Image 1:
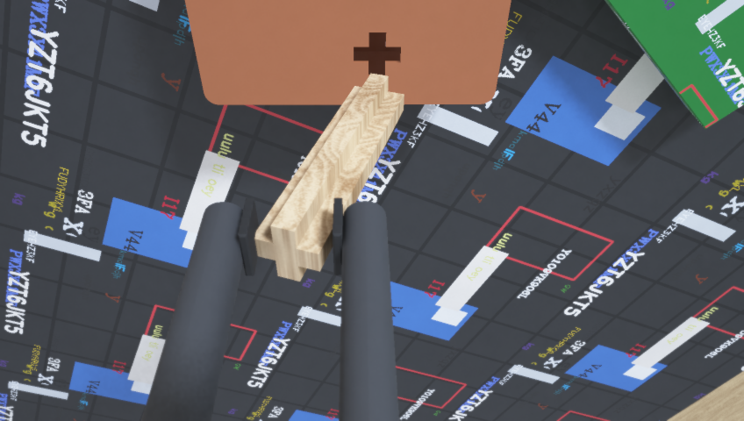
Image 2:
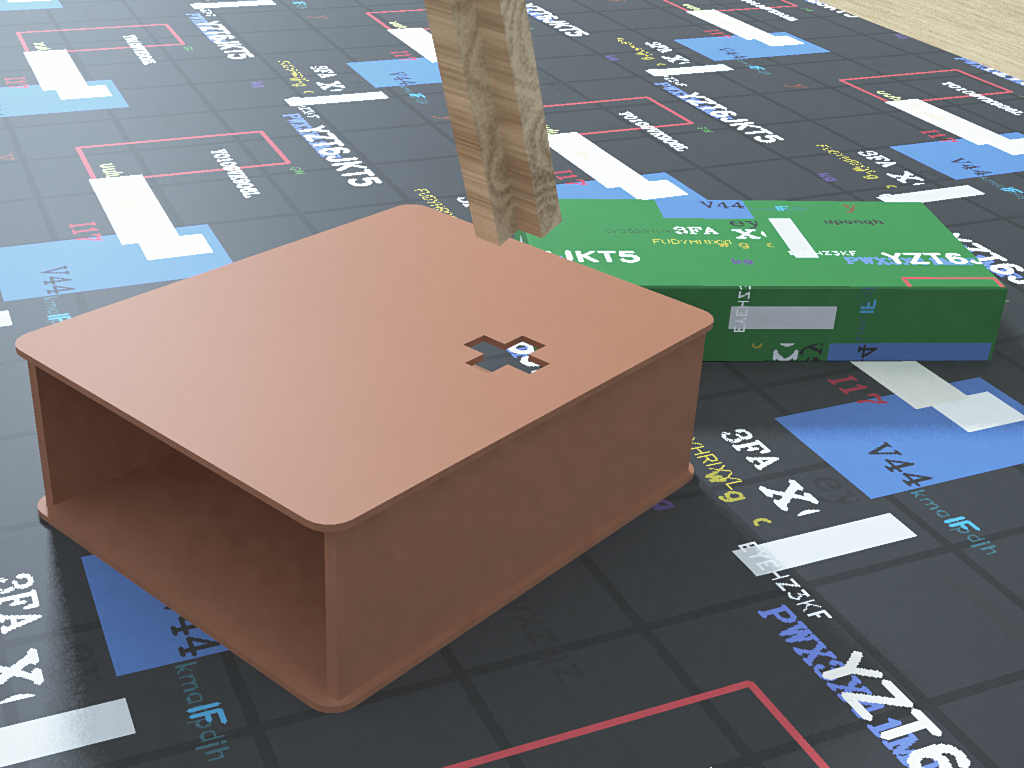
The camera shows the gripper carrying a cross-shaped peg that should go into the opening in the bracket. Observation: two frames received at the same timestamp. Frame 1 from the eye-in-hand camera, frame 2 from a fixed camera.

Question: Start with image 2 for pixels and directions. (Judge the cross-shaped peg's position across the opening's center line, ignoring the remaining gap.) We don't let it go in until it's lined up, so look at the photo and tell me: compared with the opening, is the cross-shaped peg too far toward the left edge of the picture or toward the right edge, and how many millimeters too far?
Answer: Toward the right edge, 1 mm
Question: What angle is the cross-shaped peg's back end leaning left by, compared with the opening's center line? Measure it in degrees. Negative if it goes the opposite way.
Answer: +11
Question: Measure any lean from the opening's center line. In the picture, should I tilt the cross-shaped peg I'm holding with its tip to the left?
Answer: Yes
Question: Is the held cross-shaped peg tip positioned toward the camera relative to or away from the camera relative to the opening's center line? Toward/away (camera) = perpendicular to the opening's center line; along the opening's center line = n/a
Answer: Toward
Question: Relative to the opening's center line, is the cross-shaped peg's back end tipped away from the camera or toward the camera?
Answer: Toward
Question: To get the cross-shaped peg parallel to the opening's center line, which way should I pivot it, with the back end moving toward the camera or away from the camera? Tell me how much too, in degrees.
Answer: 15° away
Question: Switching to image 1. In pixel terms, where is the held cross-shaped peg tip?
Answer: x=379, y=97
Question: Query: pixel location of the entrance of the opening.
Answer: x=377, y=55
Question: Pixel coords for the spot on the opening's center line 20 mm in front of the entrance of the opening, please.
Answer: x=378, y=79
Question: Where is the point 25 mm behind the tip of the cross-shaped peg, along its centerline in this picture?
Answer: x=357, y=135
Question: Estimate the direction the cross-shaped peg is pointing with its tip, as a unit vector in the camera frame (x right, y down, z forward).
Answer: [0.30, -0.63, 0.71]
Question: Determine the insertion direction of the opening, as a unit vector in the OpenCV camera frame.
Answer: [-0.02, -0.66, 0.75]
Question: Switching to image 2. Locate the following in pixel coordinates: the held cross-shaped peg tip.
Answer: x=517, y=216
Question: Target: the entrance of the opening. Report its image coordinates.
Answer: x=506, y=354
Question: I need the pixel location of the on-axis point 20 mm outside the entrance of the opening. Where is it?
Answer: x=510, y=268
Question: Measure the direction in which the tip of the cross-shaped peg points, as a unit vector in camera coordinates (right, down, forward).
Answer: [0.16, 0.72, 0.67]
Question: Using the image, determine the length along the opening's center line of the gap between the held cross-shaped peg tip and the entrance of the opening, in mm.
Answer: 32
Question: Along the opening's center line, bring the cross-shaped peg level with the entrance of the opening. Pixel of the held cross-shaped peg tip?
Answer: x=509, y=356
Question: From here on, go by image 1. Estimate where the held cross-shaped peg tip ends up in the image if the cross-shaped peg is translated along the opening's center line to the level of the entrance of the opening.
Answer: x=376, y=57
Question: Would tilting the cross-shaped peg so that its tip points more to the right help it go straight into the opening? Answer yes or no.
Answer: no
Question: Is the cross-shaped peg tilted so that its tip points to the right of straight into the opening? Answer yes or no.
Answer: yes
